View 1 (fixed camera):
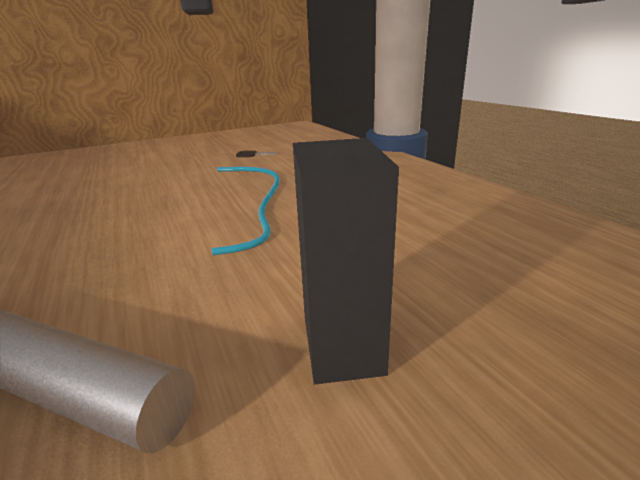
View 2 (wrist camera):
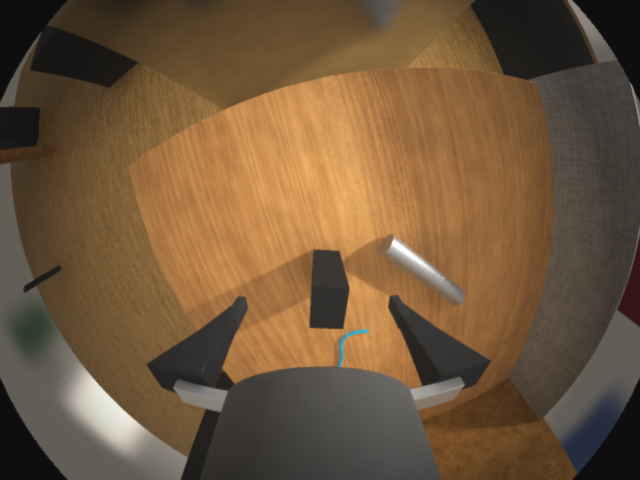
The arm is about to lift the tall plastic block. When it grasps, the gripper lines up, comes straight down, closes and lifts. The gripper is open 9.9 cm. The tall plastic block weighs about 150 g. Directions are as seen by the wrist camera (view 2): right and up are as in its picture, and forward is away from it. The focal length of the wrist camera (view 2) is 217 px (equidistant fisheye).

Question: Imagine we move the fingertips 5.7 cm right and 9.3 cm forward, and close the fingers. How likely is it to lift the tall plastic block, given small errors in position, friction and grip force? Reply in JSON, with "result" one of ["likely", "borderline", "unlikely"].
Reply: {"result": "unlikely"}

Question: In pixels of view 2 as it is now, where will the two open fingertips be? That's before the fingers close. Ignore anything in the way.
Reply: [325, 279] and [409, 276]
